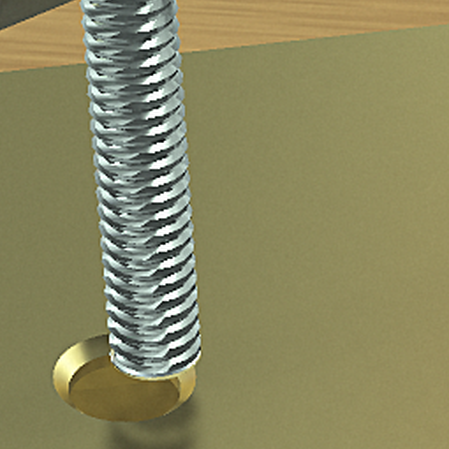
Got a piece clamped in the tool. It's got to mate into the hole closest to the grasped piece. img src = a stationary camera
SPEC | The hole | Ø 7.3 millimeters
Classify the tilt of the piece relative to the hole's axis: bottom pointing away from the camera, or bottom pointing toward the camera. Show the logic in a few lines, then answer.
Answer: If it were straight, the piece would be seen about 52° from end-on
It's seen about 55° from end-on
Its back end leans 55 - 52 = 3° away from the camera, so its bottom points toward the camera
Answer: toward
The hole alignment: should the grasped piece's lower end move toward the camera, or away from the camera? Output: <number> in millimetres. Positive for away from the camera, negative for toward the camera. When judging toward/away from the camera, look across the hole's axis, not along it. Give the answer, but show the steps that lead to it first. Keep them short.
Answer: Bottom at [156, 356], hole at [124, 376]
Gap along the axis ≈ 2.0 mm
Pushed straight in, it lands at [156, 381]
Its miss has a component of 4.2 px toward the camera
Scale that way ≈ 9.72 px/mm
Offset = 4.2 / 9.72 = 0.4 mm
Answer: 0.4
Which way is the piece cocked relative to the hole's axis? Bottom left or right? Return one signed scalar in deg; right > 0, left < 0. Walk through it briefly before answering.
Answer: Bottom at [156, 356]
20 mm back along its center line: [135, 90]
If it were straight, that would be at [156, 101]
The difference has a component of 20.7 px left
At about 16.26 px/mm, that's 20.7 / 16.26 = 1.3 mm
Its back end leans asin(1.3 / 20) = 4° that way, so its bottom points right
Answer: 4
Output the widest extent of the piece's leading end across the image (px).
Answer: 90 px
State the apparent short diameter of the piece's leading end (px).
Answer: 51 px
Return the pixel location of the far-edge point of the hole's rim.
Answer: [124, 341]
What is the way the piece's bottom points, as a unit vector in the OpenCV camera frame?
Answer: [0.10, 0.87, 0.49]
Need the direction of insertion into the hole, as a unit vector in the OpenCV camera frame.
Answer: [0.04, 0.83, 0.55]
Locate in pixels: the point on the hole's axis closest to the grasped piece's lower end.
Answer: [124, 352]
